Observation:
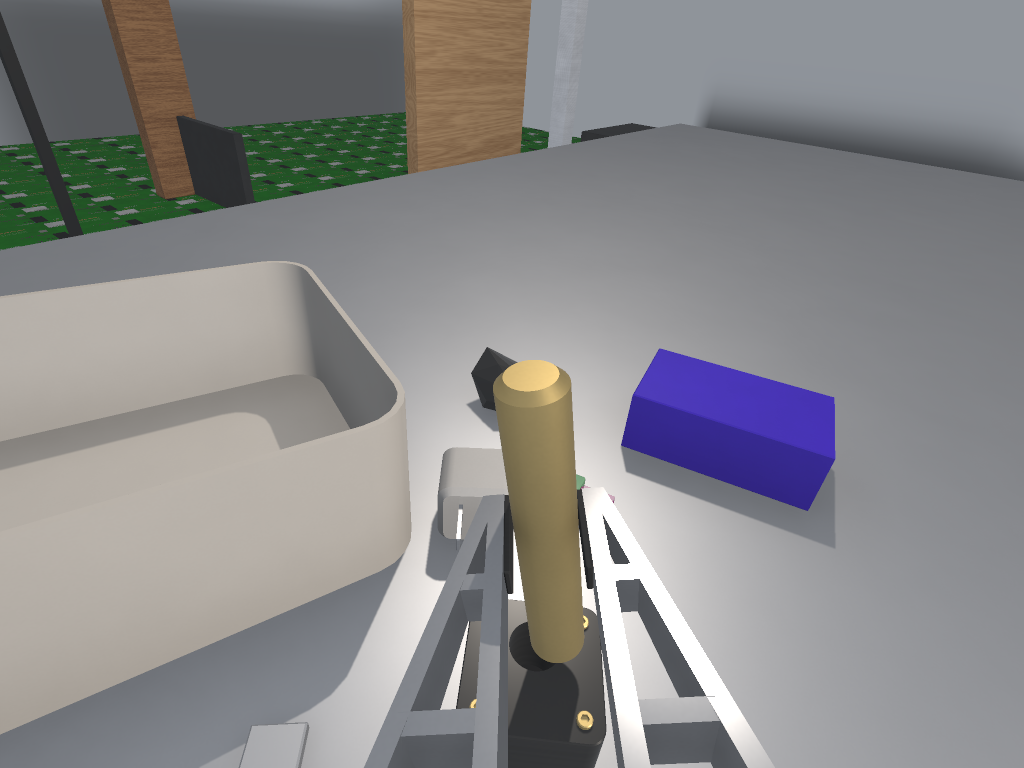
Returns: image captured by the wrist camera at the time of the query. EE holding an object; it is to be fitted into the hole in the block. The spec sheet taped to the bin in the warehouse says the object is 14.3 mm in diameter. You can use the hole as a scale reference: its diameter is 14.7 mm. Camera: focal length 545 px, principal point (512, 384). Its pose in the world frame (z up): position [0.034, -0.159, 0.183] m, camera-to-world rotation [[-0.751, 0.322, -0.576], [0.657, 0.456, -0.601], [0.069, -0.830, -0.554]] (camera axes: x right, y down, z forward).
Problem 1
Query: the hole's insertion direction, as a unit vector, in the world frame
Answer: [0.00, 0.00, -1.00]

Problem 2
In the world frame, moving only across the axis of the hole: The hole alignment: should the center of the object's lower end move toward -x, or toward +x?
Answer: +x

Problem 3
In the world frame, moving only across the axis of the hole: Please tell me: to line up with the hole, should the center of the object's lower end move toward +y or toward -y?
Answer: -y

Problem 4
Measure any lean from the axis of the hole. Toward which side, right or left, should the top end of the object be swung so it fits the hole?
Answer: right

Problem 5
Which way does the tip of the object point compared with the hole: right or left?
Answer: Right

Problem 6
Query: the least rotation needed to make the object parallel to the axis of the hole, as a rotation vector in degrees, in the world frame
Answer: [-6, -8, 0]

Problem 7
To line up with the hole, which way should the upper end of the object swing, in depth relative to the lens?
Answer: Away from the lens

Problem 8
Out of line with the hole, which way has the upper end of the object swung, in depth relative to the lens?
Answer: Toward the lens

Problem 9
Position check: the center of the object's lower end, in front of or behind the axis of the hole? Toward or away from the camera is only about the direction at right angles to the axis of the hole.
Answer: in front

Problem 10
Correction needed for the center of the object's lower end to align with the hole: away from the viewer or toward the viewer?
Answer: away

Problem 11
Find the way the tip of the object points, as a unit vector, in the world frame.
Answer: [-0.13, 0.11, -0.99]
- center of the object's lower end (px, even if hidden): (557, 640)
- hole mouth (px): (535, 645)
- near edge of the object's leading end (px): (554, 659)
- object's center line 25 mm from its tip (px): (551, 582)
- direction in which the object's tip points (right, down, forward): [0.10, 0.82, 0.56]
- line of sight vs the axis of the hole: 31 degrees
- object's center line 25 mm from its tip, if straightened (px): (569, 581)
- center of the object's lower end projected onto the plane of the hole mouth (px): (554, 656)
